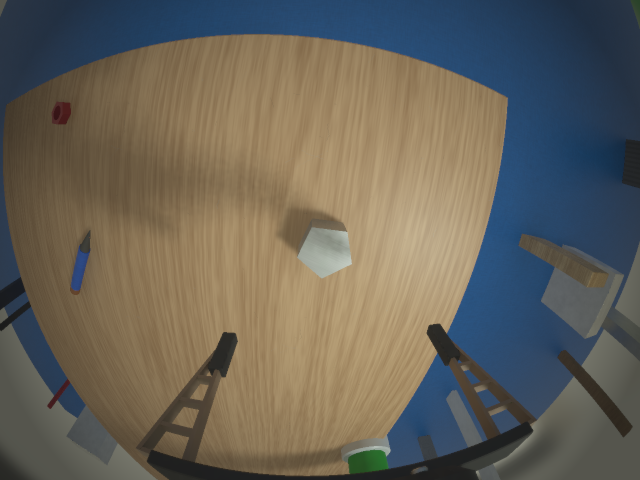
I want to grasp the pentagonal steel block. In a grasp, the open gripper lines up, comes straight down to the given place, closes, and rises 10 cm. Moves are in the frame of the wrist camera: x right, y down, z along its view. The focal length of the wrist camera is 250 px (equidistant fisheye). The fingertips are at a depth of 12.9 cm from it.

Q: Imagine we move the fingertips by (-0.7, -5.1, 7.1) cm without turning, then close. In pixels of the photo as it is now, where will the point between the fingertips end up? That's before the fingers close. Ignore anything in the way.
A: (320, 243)

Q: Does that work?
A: Yes
